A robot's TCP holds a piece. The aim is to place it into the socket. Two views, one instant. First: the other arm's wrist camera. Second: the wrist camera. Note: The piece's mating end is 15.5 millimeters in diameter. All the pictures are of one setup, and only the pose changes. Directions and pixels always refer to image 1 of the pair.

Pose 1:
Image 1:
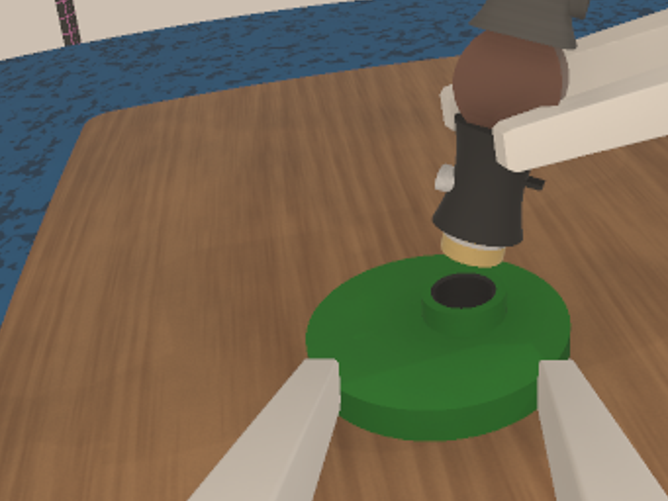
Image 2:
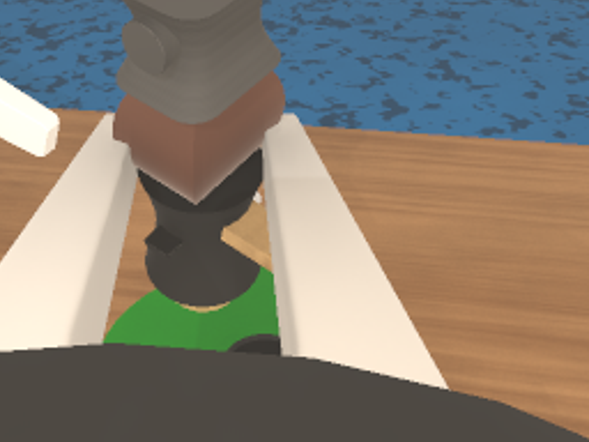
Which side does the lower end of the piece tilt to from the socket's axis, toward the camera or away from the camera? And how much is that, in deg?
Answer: Toward, 9°
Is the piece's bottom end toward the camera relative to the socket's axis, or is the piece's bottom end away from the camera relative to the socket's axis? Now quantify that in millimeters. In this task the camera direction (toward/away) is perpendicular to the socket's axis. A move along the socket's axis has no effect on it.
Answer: Toward, 12.1 mm
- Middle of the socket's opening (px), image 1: (463, 290)

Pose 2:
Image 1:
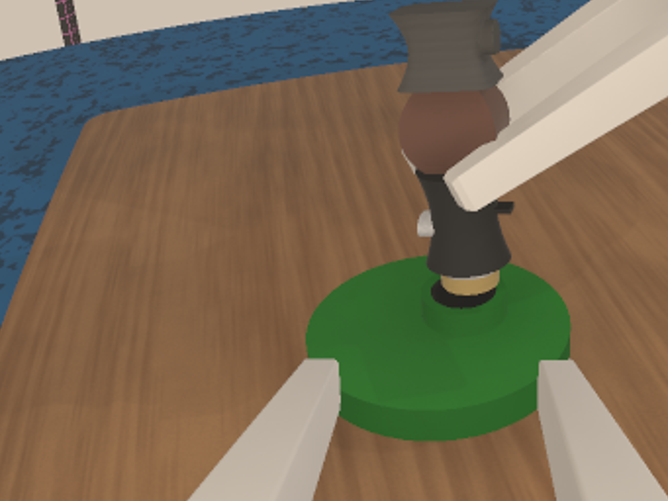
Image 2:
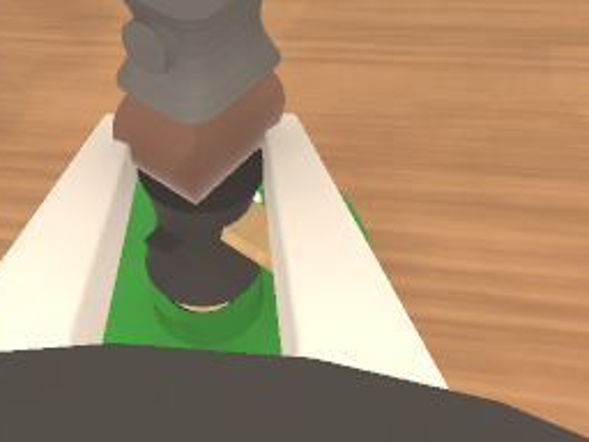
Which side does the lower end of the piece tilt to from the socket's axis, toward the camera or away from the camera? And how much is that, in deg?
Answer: Toward, 6°
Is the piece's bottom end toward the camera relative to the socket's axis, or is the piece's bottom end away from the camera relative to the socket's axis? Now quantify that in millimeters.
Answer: Away, 1.0 mm
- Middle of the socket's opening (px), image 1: (463, 290)

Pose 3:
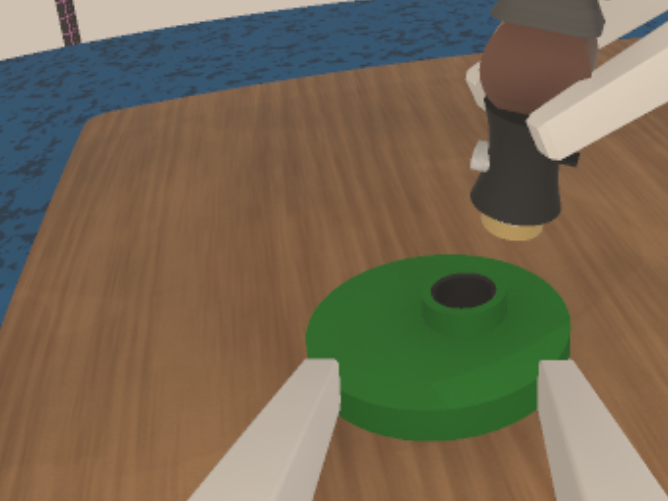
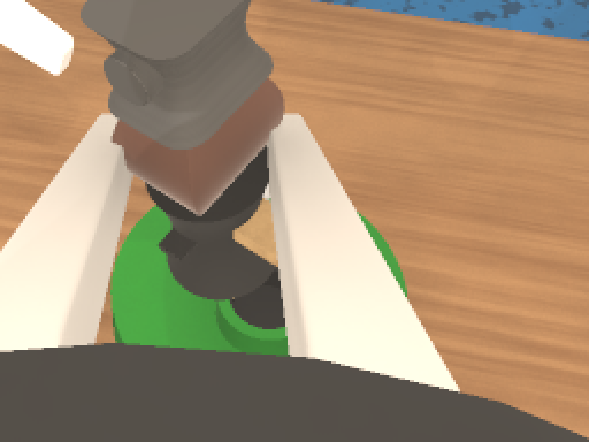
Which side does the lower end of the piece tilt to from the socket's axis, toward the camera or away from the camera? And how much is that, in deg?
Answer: Away, 5°
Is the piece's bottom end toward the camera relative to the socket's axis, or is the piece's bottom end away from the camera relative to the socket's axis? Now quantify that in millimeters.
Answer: Toward, 5.0 mm
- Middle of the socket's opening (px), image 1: (463, 290)

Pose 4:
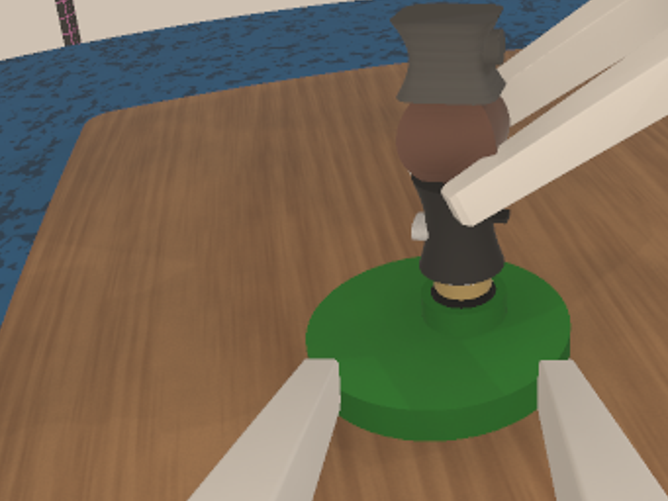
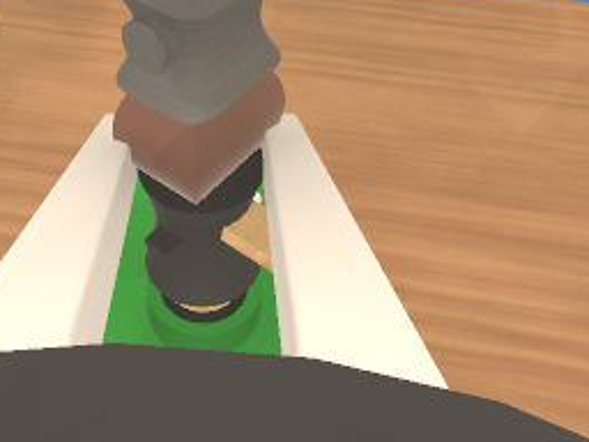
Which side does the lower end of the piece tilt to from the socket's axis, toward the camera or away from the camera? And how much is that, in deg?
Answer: 0°
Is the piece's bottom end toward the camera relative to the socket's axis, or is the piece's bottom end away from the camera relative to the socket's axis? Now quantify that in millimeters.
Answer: 0.0 mm
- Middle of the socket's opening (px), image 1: (463, 290)
